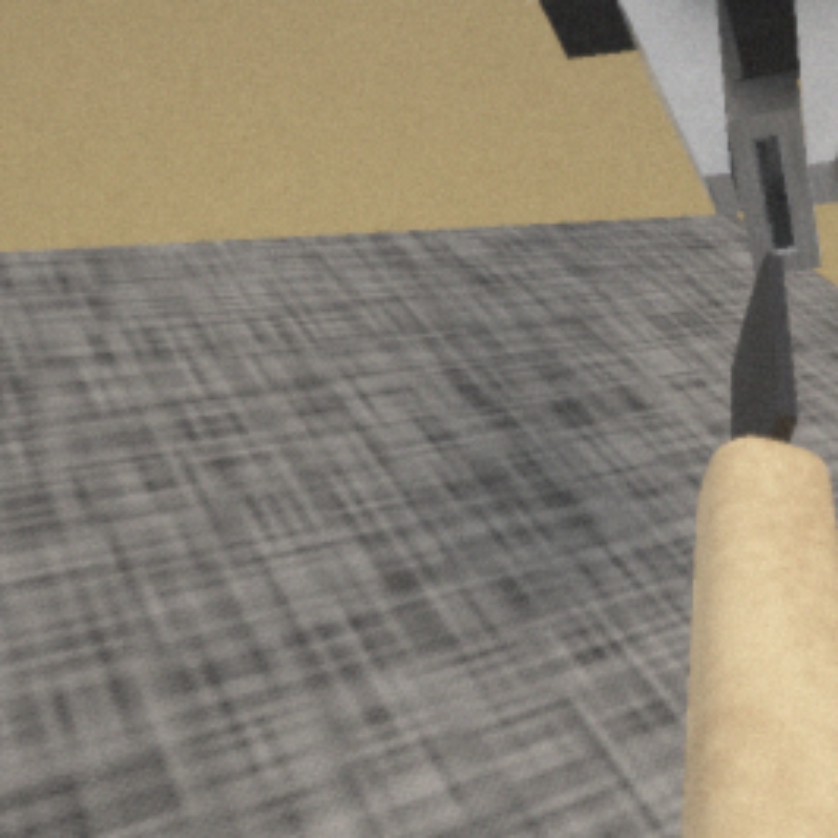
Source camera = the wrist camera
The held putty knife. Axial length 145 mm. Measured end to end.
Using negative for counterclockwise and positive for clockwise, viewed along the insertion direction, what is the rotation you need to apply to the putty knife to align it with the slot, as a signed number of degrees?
-27°

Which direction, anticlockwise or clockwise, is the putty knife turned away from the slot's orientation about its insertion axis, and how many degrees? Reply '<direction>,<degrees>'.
clockwise,27

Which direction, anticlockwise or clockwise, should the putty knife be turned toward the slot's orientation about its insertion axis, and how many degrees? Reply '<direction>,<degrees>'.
anticlockwise,27

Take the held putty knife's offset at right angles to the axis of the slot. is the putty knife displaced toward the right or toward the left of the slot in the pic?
toward the left

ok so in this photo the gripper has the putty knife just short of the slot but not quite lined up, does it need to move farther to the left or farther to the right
farther to the right

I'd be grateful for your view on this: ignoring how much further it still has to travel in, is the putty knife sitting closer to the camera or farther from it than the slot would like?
closer

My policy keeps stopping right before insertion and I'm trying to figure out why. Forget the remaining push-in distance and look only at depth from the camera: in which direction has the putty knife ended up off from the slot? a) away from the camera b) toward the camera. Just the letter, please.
b

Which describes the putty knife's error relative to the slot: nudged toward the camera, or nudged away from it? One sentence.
It's nudged toward the camera.

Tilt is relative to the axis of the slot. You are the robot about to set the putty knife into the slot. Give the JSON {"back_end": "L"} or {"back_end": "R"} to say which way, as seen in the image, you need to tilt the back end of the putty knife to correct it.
{"back_end": "L"}

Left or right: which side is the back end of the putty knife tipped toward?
Right
